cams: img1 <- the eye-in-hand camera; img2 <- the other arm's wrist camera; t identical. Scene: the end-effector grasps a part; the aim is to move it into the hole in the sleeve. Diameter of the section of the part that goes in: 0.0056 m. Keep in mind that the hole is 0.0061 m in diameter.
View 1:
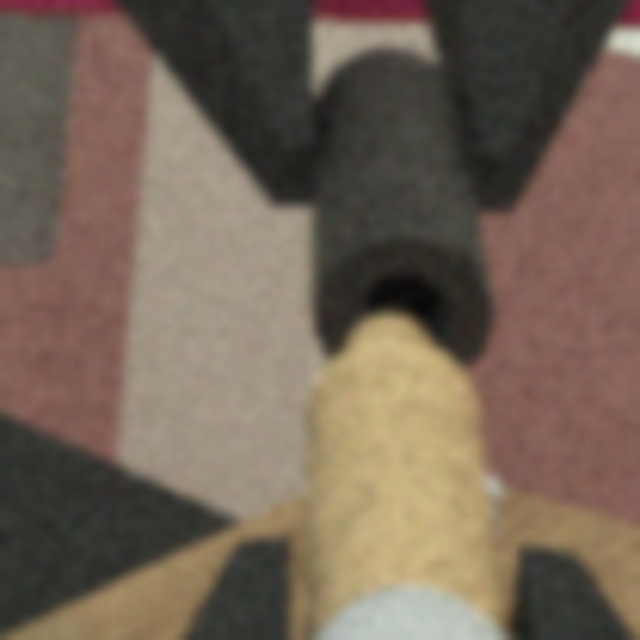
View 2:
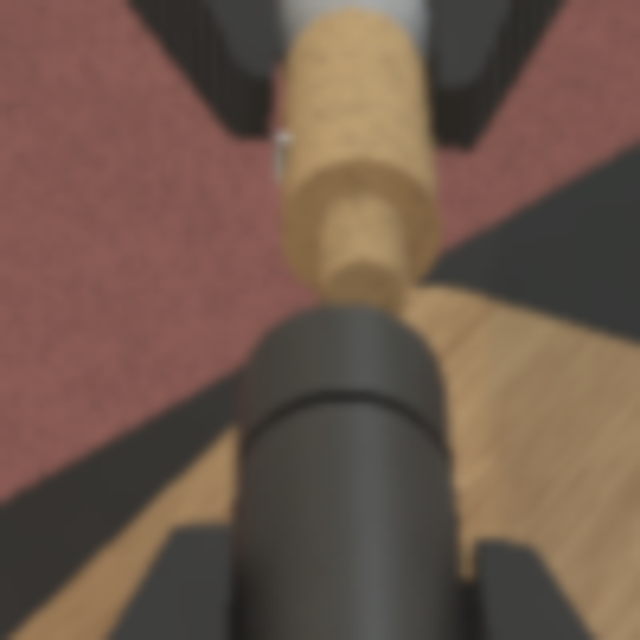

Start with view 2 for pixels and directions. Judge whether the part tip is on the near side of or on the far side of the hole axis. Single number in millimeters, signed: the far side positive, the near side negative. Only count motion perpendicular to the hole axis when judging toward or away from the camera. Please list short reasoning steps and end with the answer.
View 2: tip at (363, 298), hole at (341, 393)
View 1: tip at (387, 352), hole at (403, 315)
Let g be the gap along the axis, d the offset away from view 2's camera, and s the offset to the right in view 2
s ≈ 1.6 mm
In view 2 it looks 6.0 mm out along the axis: 0.47 g - 0.88 d + 0.01 s = 6.0
In view 1 it looks 2.4 mm out along the axis: 0.39 g + 0.9 d - 0.2 s = 2.4
Solving: g = 10.2 mm, d = -1.4 mm
Final answer: -1.4
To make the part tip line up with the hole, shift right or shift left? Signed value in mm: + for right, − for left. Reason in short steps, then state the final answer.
Tip at (363, 298), hole at (341, 393)
Gap along the axis ≈ 10.2 mm
Pushed straight in, it lands at (366, 373)
Its miss has a component of 25.7 px right
Scale that way ≈ 16.46 px/mm
Offset = 25.7 / 16.46 = 1.6 mm
Final answer: -1.6
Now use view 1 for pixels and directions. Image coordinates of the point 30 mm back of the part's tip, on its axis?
(402, 570)
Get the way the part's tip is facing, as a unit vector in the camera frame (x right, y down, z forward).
[0.04, -0.31, 0.95]
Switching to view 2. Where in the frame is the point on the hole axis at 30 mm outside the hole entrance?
(336, 191)
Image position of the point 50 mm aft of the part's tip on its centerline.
(351, 26)
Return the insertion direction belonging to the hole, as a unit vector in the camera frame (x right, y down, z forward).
[-0.02, 0.37, -0.93]
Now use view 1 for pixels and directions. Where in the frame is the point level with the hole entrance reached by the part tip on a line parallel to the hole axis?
(384, 294)
